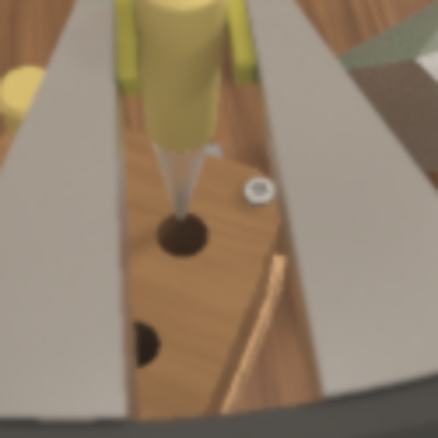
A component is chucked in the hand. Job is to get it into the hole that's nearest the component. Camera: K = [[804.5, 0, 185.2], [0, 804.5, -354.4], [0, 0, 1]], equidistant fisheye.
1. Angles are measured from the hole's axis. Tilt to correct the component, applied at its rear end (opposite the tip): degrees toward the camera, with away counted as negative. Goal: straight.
-4°

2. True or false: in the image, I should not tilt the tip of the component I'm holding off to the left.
True

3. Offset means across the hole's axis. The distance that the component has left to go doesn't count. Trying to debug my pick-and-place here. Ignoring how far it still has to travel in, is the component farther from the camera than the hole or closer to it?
Farther

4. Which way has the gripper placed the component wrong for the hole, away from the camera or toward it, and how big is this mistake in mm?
Away from the camera, 4.1 mm.

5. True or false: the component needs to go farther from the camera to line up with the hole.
False
